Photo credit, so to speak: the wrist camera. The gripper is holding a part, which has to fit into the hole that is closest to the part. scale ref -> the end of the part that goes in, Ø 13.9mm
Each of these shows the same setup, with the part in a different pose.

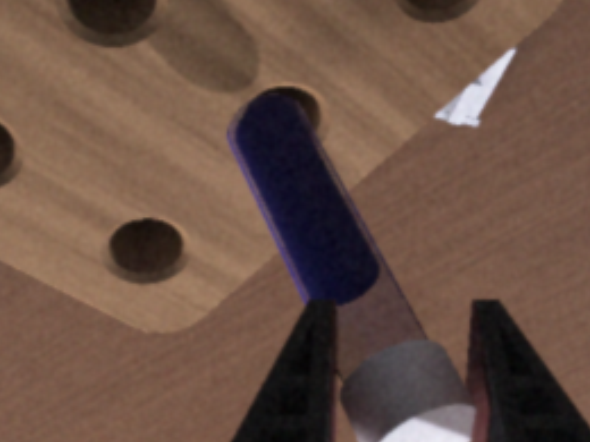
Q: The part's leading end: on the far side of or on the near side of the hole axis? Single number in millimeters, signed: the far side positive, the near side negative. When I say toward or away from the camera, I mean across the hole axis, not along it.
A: -6.5

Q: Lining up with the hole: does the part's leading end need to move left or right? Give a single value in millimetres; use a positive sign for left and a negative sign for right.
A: -3.2

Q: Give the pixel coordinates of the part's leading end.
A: (264, 123)

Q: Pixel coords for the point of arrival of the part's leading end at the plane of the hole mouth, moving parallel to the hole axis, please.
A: (258, 99)

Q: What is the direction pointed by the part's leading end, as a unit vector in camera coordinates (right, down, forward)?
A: [-0.38, -0.73, 0.56]

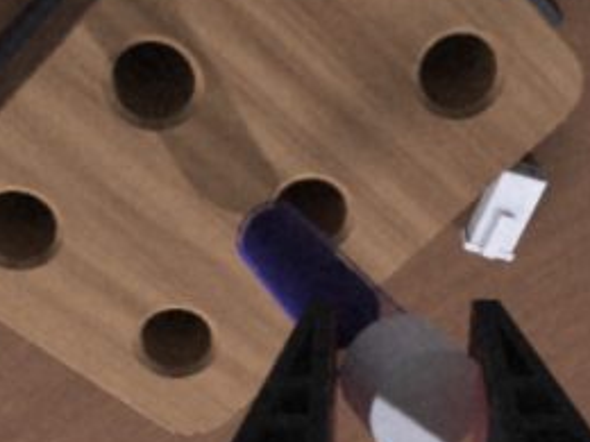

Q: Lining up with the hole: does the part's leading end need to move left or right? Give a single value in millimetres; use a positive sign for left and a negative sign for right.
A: -7.8

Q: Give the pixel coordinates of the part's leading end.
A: (270, 235)

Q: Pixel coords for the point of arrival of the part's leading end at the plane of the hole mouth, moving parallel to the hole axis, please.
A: (269, 221)

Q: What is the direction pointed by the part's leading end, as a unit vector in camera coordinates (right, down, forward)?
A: [-0.38, -0.38, 0.85]

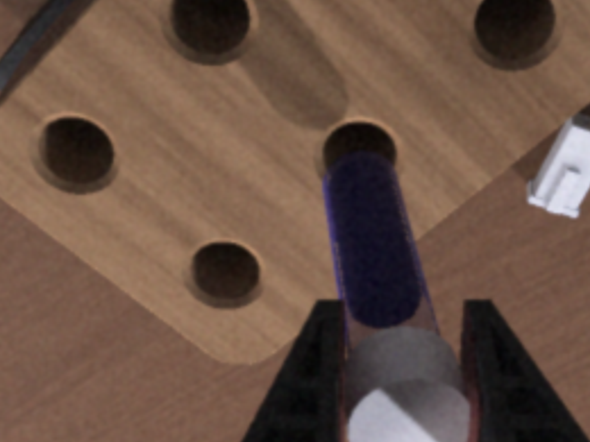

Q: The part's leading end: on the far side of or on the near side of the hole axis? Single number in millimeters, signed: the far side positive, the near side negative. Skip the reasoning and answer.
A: 0.0

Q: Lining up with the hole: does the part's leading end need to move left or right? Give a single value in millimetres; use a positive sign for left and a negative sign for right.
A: 0.0

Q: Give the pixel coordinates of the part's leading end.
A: (359, 182)

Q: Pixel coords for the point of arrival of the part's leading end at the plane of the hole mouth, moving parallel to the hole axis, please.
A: (359, 158)

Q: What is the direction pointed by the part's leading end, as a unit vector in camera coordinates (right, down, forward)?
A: [-0.10, -0.56, 0.82]
